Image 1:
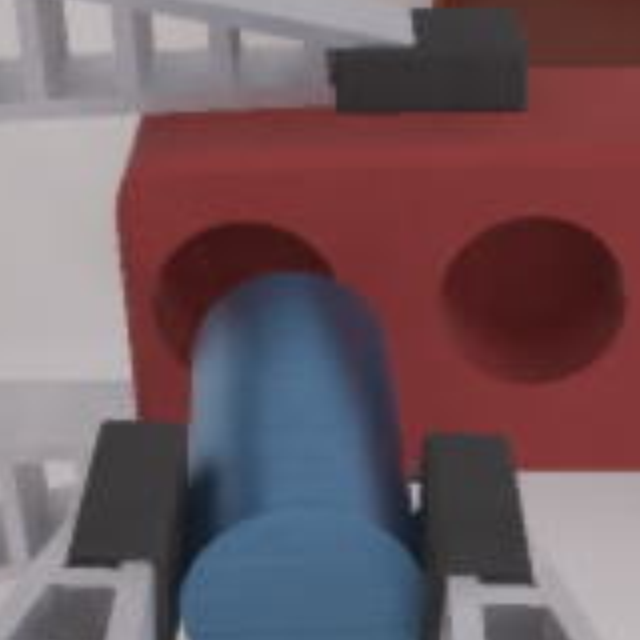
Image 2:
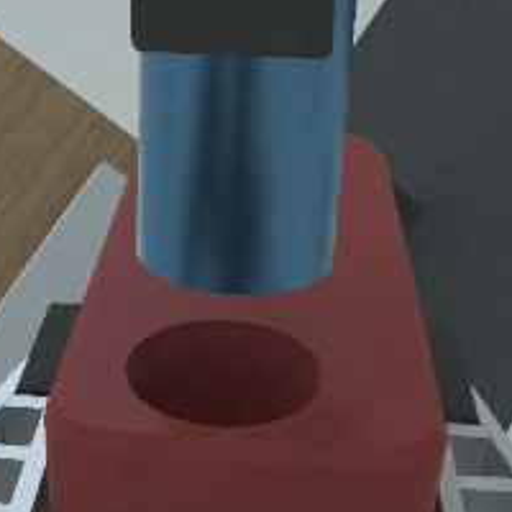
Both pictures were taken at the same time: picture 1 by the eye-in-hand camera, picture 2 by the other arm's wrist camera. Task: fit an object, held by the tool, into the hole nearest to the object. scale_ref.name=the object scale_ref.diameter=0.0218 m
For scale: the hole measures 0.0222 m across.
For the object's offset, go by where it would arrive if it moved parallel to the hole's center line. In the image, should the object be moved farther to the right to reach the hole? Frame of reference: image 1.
No

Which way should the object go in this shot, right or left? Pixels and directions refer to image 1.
It should go left.

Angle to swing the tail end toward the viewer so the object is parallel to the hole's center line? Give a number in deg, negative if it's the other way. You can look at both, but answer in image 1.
0.1

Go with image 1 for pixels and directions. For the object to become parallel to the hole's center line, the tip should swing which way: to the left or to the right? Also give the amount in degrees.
3.0° right
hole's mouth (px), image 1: (247, 307)
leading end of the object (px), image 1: (291, 359)
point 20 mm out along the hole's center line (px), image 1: (237, 394)
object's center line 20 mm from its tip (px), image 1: (296, 458)
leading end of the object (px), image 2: (234, 252)
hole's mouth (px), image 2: (224, 369)
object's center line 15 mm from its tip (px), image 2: (242, 122)
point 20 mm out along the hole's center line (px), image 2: (231, 204)
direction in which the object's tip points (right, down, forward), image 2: [-0.04, 0.86, 0.51]
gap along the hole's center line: 11.9 mm
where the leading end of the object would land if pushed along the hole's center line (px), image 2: (230, 344)
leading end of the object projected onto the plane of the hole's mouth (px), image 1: (294, 309)

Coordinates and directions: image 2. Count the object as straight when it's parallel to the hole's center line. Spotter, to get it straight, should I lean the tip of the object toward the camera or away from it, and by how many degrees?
Away from the camera, 3.0°

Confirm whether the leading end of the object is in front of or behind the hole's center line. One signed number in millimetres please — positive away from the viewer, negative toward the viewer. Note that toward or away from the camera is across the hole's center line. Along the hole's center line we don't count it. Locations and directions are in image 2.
5.4

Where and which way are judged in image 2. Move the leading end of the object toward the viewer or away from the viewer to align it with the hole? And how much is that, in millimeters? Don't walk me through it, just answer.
5.4 mm toward

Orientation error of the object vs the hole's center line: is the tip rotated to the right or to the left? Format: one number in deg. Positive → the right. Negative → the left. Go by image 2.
-0.5
